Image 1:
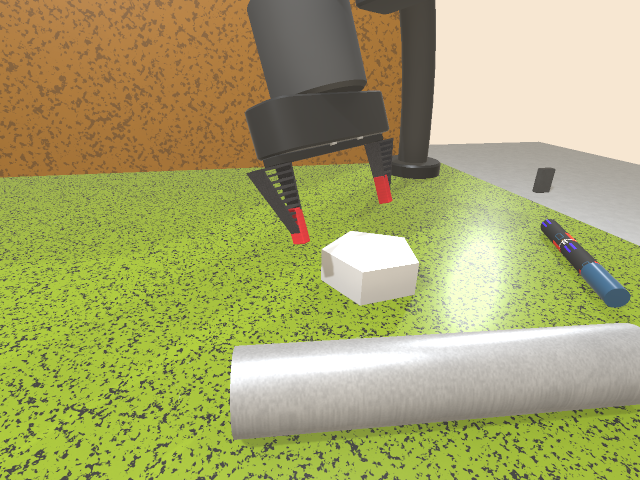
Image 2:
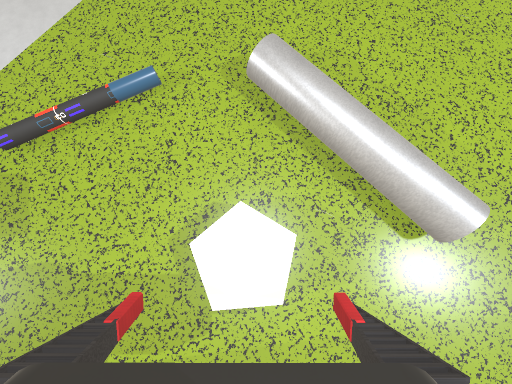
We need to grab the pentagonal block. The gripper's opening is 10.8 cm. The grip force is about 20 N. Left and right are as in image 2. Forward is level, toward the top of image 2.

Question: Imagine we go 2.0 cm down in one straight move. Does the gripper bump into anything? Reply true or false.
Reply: false
